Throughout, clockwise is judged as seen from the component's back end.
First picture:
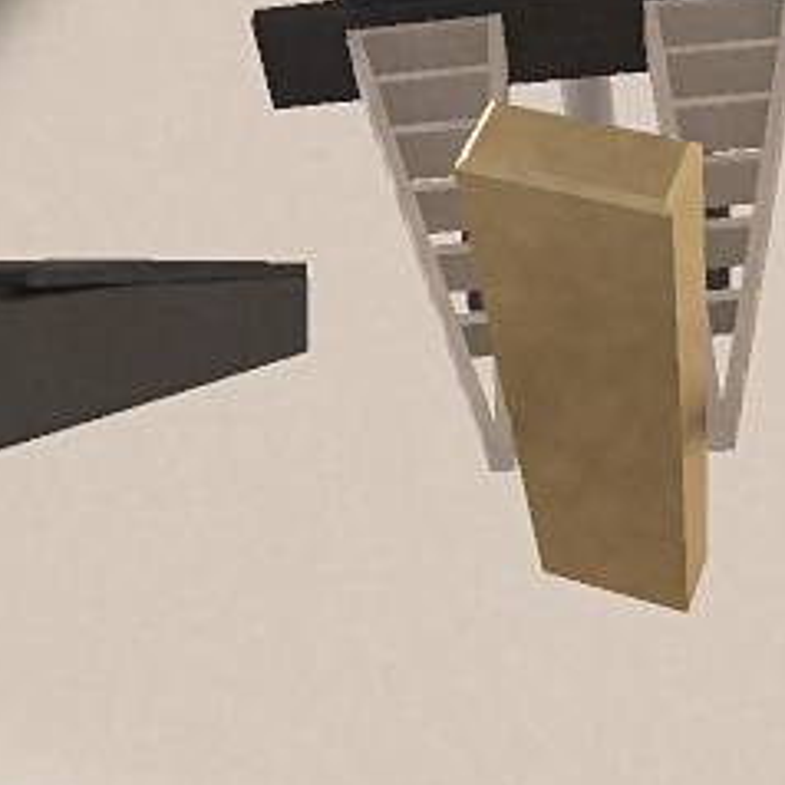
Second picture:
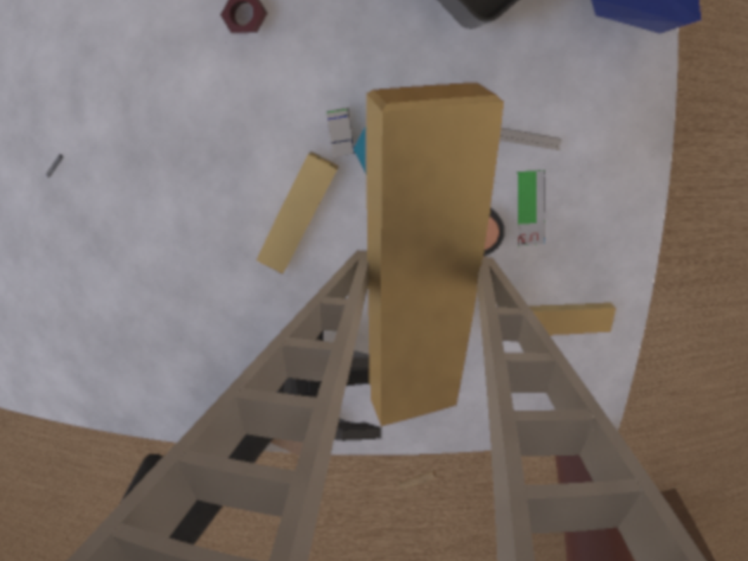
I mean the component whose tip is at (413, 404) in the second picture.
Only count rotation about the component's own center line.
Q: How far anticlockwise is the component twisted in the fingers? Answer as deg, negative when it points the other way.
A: 24
